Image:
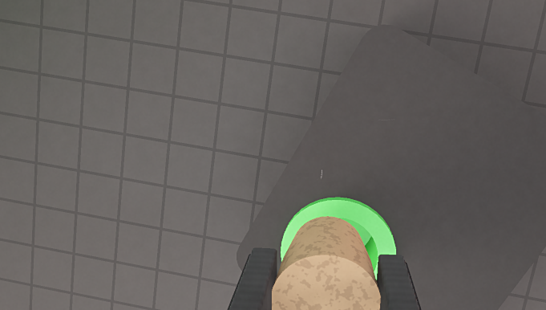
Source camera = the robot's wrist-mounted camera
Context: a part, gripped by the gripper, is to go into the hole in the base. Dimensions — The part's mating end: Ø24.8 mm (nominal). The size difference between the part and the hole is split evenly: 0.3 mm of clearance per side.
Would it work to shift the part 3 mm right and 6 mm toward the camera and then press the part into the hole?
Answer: Not yet. That move goes the wrong way. Swing the part's tail end 2.7 deg left and 3.9 deg toward the camera, pivoting on its leading end. Shift the part 3 mm right and 6 mm away from the camera. Then push it straight in.
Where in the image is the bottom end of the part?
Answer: (327, 248)
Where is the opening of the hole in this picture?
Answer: (337, 255)
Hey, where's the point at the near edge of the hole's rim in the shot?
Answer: (341, 217)
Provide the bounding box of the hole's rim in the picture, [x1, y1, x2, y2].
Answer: [298, 217, 377, 291]
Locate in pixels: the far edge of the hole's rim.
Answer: (334, 291)
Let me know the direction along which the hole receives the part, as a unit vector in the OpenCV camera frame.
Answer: [0.08, -0.14, 0.99]
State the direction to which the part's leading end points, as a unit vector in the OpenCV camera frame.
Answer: [0.04, -0.21, 0.98]
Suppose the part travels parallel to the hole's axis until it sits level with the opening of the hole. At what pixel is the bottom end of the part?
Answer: (329, 236)
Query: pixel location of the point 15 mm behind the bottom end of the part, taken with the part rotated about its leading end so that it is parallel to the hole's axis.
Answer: (324, 277)
